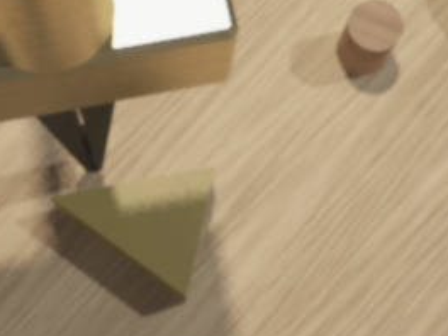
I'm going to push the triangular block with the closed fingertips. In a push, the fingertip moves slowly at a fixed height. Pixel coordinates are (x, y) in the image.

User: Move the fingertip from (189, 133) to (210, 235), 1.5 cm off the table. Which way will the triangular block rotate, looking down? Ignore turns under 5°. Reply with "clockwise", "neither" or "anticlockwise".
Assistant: clockwise
